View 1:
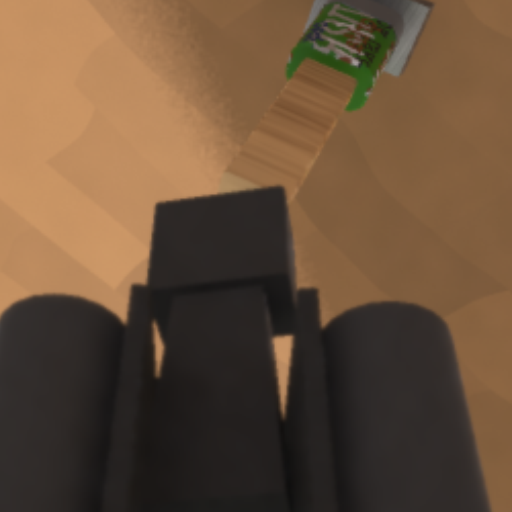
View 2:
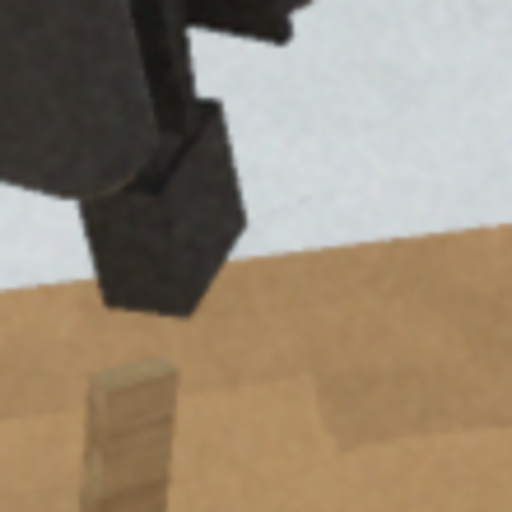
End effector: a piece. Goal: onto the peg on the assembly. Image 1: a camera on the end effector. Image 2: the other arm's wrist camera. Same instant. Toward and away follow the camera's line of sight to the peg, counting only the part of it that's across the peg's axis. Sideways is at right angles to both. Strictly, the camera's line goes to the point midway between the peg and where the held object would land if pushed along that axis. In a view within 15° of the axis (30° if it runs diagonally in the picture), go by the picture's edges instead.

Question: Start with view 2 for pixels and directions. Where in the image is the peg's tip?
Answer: (134,372)
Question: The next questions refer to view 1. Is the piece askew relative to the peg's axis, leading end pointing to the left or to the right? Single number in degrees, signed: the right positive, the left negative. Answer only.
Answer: -20
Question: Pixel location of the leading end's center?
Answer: (225,223)
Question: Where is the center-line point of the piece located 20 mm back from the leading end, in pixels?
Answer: (223,341)
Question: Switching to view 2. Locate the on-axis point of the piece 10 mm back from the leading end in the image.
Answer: (158,187)
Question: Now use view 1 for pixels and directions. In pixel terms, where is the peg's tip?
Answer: (252,196)
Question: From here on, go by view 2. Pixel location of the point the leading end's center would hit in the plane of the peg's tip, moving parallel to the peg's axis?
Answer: (165,391)
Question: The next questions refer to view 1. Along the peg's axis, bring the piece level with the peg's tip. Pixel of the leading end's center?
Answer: (262,167)
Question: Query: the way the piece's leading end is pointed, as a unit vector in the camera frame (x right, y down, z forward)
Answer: [0.02, -0.73, 0.68]
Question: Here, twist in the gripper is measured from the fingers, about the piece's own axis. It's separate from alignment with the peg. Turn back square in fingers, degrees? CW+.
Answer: +11°
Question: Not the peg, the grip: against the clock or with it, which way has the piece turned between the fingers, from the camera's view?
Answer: against
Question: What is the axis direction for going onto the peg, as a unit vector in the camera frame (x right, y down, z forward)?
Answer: [0.35, -0.62, 0.70]
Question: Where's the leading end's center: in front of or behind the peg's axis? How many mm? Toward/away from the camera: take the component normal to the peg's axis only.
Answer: 5 mm in front
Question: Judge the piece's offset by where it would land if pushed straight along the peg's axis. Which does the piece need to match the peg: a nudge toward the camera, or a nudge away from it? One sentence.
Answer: It needs a nudge away from the camera.
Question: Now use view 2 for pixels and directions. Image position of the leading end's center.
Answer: (177,266)
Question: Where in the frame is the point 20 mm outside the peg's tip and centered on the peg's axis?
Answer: (148,199)
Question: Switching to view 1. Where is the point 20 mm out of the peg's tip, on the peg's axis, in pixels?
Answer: (200,277)
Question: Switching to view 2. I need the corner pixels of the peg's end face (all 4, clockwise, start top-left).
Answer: (85,376), (158,353), (182,368), (109,391)
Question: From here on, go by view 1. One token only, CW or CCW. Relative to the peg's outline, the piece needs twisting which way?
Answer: CW
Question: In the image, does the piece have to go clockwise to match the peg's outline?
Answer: Yes.
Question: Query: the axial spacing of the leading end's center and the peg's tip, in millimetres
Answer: 14
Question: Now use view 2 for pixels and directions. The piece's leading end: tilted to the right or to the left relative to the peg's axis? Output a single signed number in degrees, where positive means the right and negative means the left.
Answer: 15
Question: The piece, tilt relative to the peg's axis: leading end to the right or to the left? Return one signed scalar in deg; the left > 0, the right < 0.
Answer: -15
